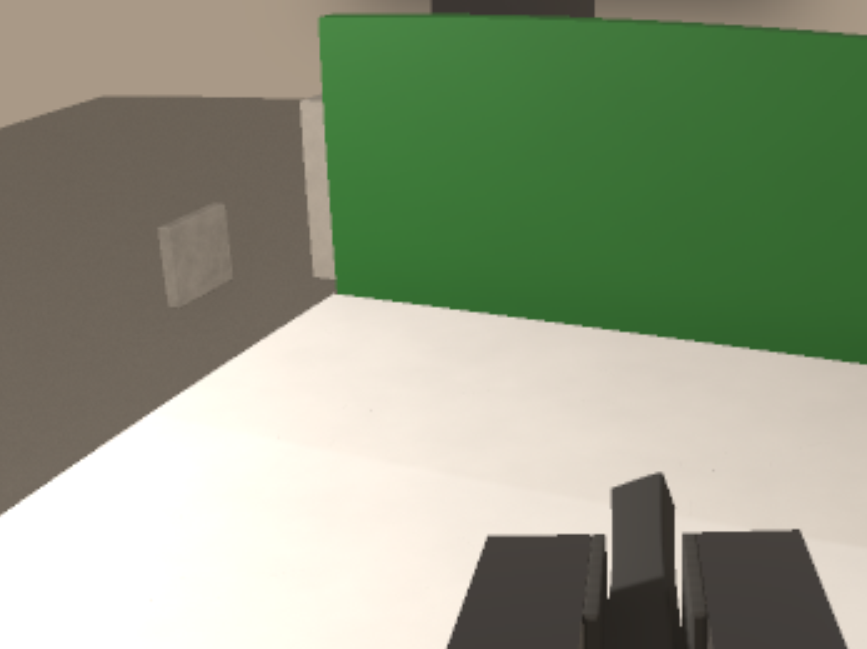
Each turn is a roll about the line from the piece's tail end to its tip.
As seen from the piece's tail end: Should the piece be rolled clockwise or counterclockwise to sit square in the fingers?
Clockwise
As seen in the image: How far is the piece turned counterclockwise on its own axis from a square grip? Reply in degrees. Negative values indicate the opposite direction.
18
